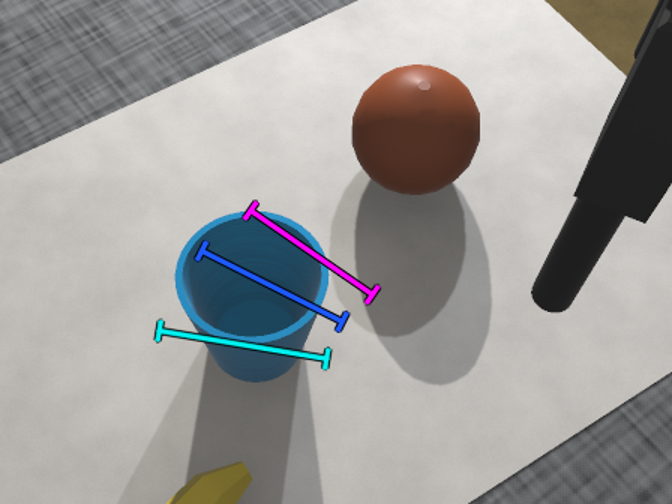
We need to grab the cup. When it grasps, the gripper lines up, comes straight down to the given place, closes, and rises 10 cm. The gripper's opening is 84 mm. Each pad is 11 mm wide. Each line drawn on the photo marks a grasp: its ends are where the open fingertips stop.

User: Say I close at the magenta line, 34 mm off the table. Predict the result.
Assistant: The fingers miss it, and close on air.
